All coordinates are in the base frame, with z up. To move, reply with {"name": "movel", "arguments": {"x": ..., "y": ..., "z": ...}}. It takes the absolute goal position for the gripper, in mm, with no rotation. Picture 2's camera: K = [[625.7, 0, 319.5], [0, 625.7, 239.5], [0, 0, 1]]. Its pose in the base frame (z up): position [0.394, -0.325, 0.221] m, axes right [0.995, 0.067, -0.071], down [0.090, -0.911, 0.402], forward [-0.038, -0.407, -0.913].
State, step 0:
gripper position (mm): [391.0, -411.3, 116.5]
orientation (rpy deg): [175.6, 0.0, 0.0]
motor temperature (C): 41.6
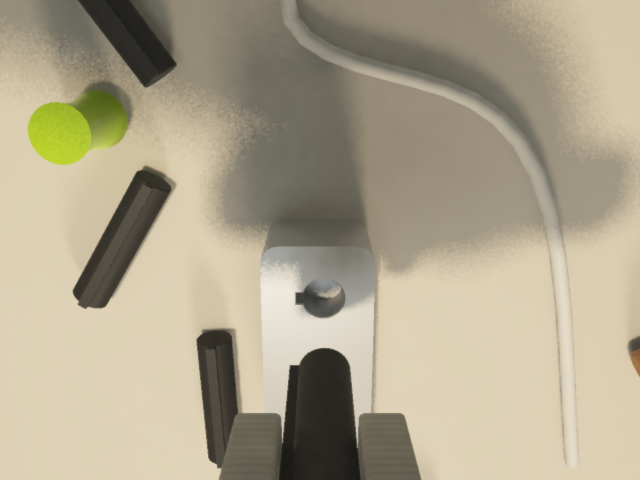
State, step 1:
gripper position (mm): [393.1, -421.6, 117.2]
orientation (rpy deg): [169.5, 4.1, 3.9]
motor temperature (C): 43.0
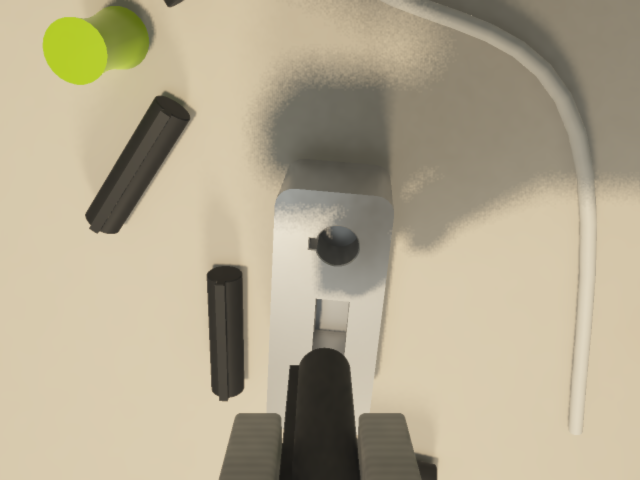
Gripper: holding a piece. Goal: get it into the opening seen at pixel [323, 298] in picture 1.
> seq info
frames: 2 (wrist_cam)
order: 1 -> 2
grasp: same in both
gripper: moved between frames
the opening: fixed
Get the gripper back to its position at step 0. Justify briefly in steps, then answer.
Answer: Now at [393.1, -421.6, 117.2]
Move by [-2.1, 10.3, -0.7]
x: 393.1 - 2.1 = 391.0
y: -421.6 + 10.3 = -411.3
z: 117.2 - 0.7 = 116.5
So: {"name": "movel", "arguments": {"x": 391.0, "y": -411.3, "z": 116.5}}
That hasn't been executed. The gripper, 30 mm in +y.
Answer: {"name": "movel", "arguments": {"x": 393.1, "y": -391.6, "z": 117.2}}
